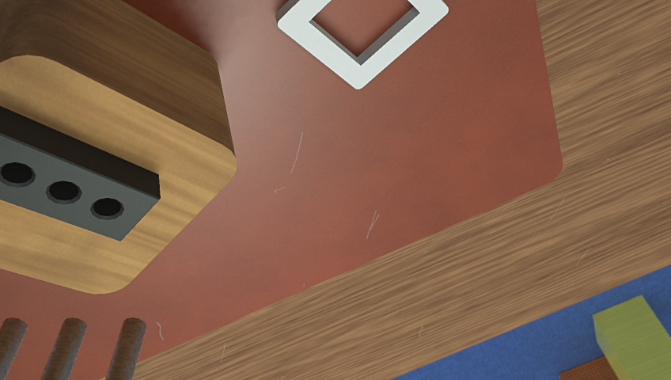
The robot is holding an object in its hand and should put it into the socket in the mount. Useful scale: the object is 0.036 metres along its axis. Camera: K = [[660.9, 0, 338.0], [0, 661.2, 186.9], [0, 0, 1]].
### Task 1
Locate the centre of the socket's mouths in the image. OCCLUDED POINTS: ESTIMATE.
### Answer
[63, 192]
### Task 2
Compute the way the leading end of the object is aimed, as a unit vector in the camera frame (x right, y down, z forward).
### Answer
[0.00, -0.64, 0.77]
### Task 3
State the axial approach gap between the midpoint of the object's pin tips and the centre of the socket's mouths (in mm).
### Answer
45.2
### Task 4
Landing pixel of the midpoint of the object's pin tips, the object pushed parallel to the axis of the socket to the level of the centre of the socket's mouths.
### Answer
[81, 171]
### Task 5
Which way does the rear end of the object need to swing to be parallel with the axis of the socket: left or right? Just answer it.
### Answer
right
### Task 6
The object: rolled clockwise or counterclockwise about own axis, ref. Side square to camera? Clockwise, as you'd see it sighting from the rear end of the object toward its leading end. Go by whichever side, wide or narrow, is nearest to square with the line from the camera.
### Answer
counterclockwise
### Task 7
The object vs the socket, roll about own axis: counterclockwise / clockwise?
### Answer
counterclockwise
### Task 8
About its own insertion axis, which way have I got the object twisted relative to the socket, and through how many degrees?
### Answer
Counterclockwise, through 43 degrees.
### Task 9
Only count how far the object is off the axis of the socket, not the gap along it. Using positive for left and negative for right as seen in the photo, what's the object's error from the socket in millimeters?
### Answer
-3.8 mm
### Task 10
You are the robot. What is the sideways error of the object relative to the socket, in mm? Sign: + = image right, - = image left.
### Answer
+3.8 mm
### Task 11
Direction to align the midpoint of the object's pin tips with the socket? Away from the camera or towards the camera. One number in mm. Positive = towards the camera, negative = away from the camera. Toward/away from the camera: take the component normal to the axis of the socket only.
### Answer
-7.6
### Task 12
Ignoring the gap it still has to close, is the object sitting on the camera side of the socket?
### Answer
Yes
